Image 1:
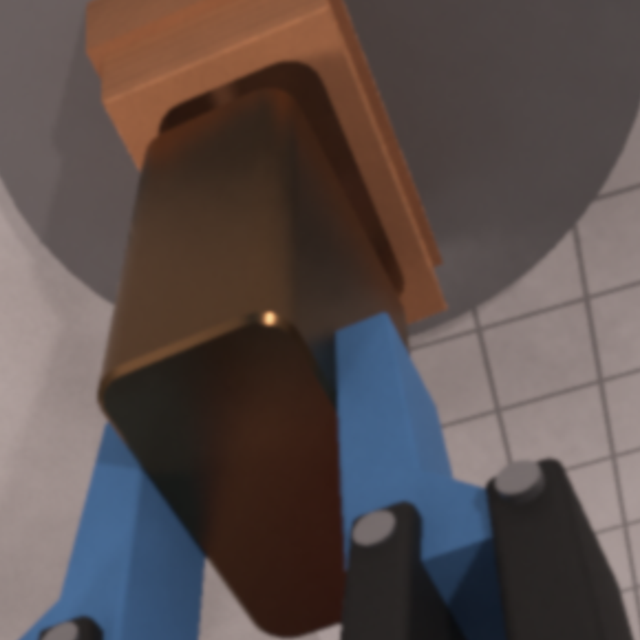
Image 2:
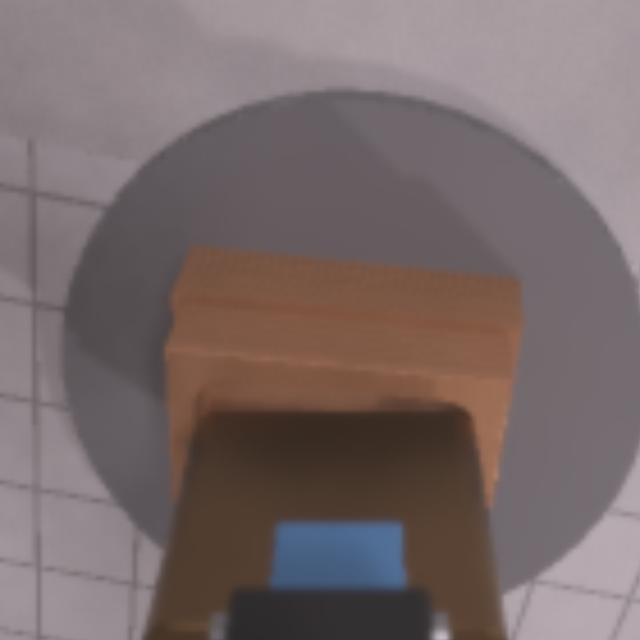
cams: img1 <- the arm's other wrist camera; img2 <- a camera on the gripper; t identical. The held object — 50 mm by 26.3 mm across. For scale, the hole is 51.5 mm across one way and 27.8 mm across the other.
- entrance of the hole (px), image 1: [287, 214]
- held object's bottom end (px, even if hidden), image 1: [280, 240]
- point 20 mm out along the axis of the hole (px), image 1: [301, 279]
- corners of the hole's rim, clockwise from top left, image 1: [145, 117], [309, 48], [413, 299], [269, 355]
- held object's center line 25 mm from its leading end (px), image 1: [278, 325]
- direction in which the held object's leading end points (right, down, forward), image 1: [0.00, -0.61, 0.80]
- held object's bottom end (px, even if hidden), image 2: [335, 475]
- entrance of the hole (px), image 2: [332, 455]
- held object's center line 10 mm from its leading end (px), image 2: [334, 503]
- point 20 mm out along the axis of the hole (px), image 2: [321, 519]
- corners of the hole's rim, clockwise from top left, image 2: [193, 375], [479, 404], [460, 528], [197, 501]
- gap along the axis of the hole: 8.9 mm
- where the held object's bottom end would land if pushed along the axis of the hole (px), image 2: [339, 447]
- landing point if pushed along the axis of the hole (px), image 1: [274, 212]
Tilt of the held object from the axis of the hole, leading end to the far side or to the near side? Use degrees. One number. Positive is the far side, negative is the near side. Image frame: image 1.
3
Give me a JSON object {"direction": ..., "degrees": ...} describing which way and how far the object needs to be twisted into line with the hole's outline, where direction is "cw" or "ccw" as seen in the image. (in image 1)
{"direction": "cw", "degrees": 4}
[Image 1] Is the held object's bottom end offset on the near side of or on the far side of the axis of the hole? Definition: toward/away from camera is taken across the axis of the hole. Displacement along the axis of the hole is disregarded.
near side
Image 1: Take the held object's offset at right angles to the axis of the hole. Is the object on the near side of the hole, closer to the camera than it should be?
Yes
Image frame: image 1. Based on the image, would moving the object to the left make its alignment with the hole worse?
Yes
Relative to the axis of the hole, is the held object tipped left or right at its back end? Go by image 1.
left
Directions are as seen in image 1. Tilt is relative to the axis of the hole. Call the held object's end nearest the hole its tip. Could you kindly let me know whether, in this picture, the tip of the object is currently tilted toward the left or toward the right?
The tip is tilted toward the right.
